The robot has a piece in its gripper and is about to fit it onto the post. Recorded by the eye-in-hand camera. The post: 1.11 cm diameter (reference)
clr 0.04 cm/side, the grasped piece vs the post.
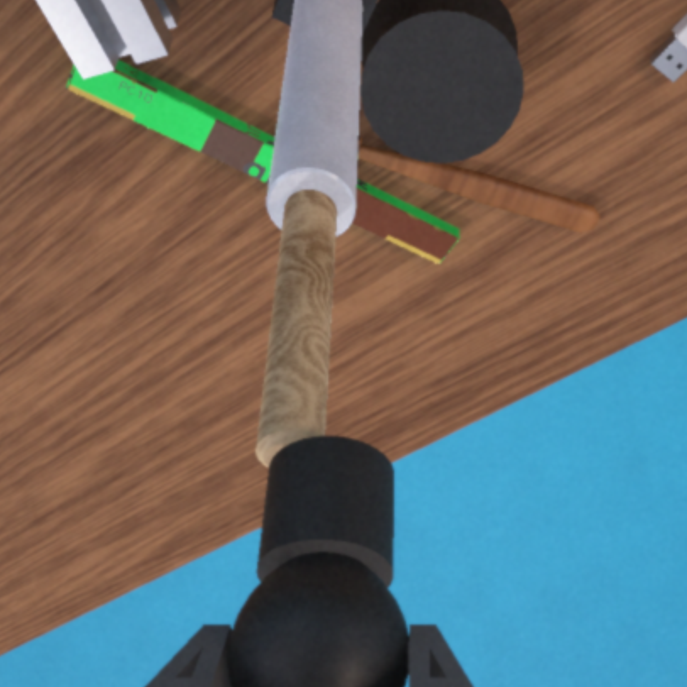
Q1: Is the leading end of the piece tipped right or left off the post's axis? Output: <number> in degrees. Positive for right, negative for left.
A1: 1
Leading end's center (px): (332, 472)
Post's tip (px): (289, 459)
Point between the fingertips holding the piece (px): (322, 652)
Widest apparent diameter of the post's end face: 51 px
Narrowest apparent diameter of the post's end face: 31 px
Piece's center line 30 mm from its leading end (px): (320, 645)
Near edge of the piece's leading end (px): (335, 434)
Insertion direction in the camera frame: [-0.04, -0.77, 0.64]
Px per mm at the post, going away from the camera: 3.8
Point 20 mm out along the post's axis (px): (280, 565)
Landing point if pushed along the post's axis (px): (332, 461)
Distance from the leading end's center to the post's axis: 7 mm
